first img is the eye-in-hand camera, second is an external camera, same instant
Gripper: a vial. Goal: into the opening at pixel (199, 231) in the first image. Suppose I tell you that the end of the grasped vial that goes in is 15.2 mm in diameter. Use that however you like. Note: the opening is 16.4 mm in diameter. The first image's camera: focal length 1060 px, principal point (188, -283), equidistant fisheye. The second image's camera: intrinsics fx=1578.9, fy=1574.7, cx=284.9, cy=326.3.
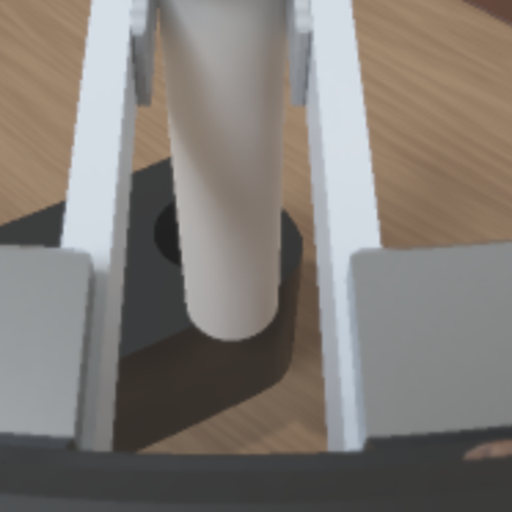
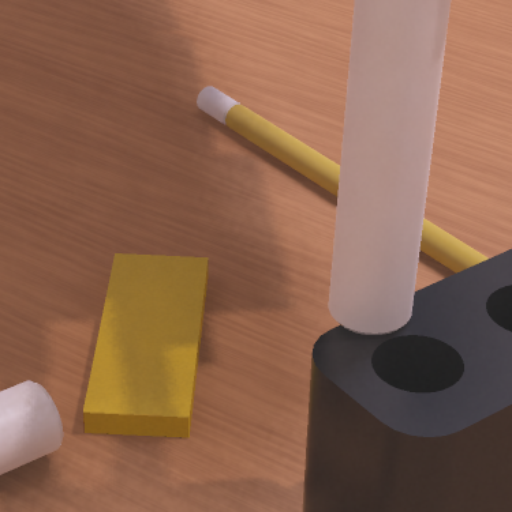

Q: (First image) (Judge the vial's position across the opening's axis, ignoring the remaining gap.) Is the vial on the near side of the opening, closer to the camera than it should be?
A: Yes

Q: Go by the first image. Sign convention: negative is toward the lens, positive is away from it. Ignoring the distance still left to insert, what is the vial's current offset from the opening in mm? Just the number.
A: -15.4

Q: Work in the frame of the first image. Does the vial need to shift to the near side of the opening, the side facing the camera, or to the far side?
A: far

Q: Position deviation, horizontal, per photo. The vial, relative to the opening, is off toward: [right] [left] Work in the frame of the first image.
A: Right

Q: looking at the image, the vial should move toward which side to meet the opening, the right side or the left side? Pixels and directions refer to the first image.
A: the left side

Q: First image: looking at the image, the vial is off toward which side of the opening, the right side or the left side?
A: the right side
